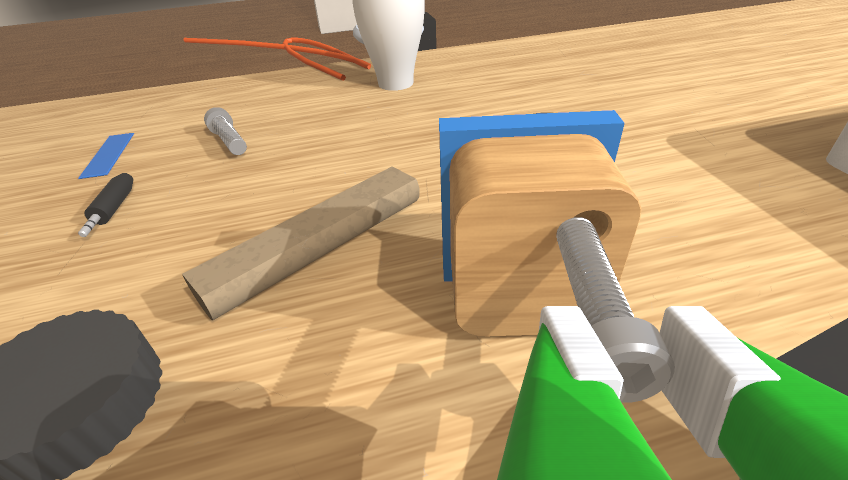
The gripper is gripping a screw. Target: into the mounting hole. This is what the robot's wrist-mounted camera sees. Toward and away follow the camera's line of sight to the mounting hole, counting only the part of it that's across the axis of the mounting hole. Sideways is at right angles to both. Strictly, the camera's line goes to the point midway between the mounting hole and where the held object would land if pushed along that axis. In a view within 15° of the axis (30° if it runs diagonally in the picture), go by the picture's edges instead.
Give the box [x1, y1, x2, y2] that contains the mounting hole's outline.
[567, 212, 609, 244]
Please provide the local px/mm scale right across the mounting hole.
4.0
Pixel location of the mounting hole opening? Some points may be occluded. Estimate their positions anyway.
[588, 229]
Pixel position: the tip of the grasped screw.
[575, 232]
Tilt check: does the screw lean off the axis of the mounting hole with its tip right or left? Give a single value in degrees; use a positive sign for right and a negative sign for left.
1
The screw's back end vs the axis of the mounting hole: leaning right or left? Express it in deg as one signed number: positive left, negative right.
1
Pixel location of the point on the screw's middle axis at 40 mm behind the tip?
[617, 345]
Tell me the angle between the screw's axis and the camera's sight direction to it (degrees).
35 degrees
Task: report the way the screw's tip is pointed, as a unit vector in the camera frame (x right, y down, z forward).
[0.08, -0.55, 0.83]
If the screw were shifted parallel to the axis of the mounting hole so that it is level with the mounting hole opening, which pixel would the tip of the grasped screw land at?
[573, 228]
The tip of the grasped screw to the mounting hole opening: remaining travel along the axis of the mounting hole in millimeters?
2 mm
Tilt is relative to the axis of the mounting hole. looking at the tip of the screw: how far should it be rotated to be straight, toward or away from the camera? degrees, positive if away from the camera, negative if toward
-8°
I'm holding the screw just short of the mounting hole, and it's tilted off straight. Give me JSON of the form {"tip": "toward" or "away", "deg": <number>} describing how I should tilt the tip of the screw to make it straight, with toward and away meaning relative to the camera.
{"tip": "toward", "deg": 8}
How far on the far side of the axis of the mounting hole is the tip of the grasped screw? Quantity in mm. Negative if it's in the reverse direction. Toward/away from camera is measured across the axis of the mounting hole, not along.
-2
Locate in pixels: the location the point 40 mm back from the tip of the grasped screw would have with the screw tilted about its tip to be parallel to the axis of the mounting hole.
[628, 360]
